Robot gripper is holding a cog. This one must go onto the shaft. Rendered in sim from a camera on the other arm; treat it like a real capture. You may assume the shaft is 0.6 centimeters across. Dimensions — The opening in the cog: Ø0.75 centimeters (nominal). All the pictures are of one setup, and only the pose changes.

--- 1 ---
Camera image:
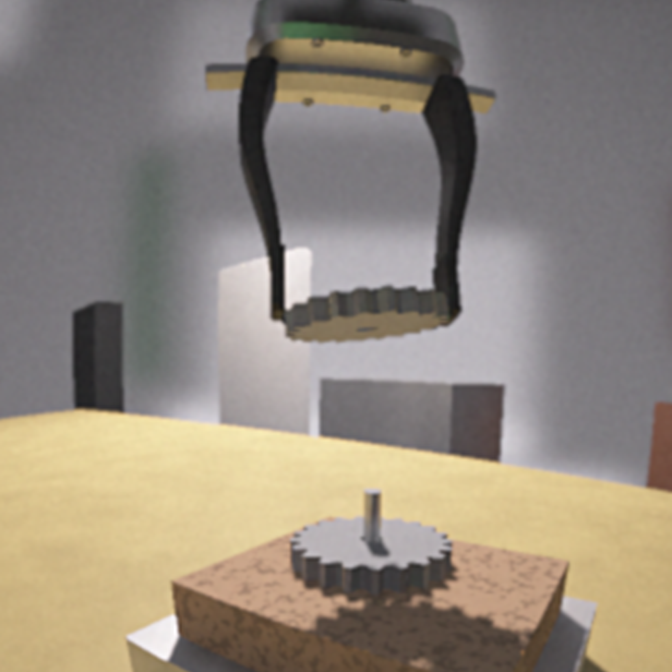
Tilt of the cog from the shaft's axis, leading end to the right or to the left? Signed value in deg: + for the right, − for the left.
7
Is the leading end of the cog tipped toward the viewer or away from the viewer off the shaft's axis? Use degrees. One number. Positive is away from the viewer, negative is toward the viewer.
-5
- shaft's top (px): [373, 490]

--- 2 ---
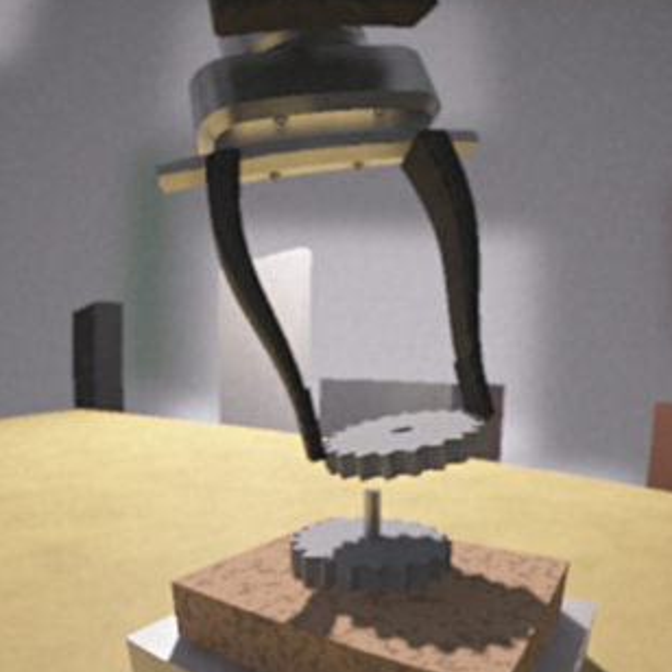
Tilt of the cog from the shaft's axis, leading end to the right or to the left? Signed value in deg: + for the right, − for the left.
11
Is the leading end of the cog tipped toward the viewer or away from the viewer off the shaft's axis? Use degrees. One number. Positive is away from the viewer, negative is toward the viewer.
6
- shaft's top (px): [373, 490]
